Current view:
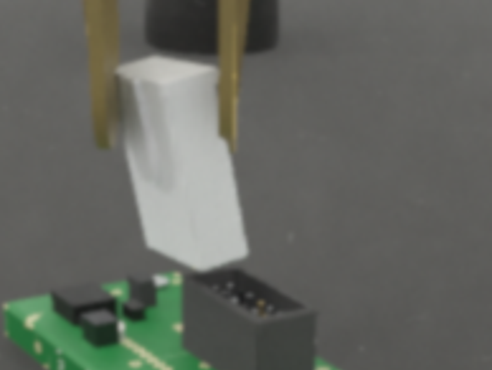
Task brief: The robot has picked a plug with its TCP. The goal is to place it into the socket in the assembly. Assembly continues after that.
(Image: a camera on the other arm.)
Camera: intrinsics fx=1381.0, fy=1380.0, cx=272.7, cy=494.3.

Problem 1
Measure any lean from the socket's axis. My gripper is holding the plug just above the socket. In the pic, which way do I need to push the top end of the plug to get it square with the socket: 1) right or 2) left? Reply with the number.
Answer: 1
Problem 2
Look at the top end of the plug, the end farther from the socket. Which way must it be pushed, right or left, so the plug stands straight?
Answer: Right
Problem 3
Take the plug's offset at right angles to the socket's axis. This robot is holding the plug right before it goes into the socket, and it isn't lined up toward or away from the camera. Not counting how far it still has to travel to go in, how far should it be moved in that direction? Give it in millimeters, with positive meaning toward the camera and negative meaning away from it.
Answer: +5.2 mm
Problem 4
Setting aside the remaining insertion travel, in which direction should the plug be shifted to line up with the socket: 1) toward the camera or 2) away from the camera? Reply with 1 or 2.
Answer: 1
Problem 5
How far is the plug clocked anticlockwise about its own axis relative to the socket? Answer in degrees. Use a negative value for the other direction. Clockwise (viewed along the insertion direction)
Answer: -4
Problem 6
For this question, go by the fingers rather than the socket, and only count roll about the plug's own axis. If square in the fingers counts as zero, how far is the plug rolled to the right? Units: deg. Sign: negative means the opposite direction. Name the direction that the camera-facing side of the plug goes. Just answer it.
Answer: 29
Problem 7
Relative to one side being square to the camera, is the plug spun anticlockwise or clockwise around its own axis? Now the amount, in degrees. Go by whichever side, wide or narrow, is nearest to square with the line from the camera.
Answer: 22 degrees anticlockwise
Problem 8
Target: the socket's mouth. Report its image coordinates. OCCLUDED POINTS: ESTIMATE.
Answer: [247, 291]
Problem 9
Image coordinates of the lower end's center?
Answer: [196, 251]
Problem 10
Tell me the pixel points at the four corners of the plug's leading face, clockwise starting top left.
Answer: [146, 246], [191, 231], [249, 256], [201, 272]
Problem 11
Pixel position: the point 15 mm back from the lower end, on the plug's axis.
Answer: [177, 158]
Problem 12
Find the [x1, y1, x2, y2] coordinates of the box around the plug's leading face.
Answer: [146, 231, 249, 272]
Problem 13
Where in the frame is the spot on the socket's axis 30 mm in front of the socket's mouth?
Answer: [251, 98]
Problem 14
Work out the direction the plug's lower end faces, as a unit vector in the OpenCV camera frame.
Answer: [0.17, 0.87, 0.46]
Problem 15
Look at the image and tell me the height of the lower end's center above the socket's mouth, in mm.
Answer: 4.7
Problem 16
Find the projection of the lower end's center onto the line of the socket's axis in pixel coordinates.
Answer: [248, 262]
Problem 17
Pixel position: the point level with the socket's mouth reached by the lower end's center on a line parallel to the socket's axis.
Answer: [196, 279]
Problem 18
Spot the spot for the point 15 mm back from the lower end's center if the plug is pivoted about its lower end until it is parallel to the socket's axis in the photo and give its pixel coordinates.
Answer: [196, 157]
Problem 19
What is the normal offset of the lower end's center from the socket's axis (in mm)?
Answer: 9.7
